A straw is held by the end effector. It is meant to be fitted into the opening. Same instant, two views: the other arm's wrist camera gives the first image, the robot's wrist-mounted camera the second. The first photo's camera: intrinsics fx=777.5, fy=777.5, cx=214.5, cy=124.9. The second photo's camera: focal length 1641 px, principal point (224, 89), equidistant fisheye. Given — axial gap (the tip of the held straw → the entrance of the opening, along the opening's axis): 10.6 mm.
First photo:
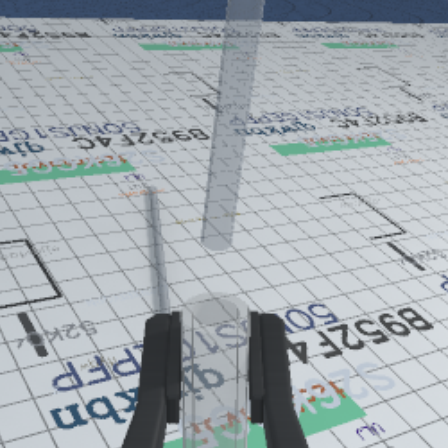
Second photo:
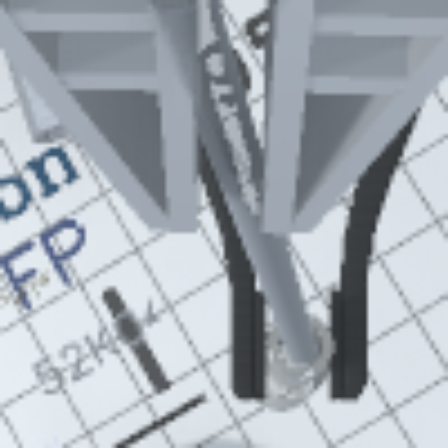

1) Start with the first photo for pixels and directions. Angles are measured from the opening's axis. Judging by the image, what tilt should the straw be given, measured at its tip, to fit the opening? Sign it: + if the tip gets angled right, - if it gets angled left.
6°

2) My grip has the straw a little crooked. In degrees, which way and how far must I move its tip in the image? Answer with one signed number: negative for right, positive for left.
-6°

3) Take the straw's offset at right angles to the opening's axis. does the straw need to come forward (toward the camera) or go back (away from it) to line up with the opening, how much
forward, 1.7 mm

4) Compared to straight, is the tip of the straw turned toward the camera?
No

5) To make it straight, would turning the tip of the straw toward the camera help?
Yes
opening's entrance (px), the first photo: (215, 312)
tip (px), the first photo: (216, 241)
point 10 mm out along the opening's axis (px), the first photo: (215, 251)
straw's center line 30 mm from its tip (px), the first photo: (240, 42)
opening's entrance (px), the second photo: (300, 345)
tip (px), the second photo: (303, 351)
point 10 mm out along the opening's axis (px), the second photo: (303, 340)
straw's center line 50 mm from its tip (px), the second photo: (280, 284)
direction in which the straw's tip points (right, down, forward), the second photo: [0.10, 0.31, 0.95]
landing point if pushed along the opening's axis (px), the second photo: (299, 356)
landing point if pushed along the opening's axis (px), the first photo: (215, 305)

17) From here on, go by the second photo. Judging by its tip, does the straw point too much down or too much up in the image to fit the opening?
down
